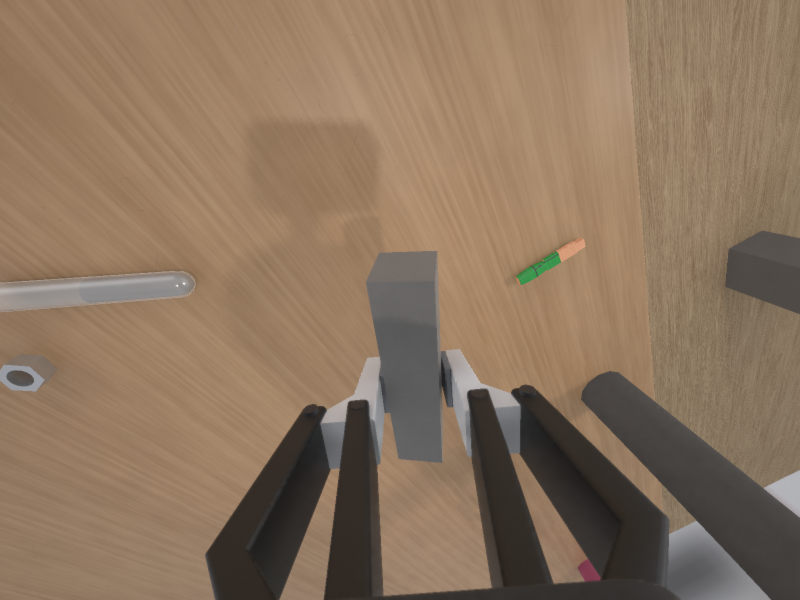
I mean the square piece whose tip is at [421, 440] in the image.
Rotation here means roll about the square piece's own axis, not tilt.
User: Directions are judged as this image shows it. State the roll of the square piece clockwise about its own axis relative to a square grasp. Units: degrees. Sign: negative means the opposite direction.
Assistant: 10

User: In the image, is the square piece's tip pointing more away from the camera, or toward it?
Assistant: Away
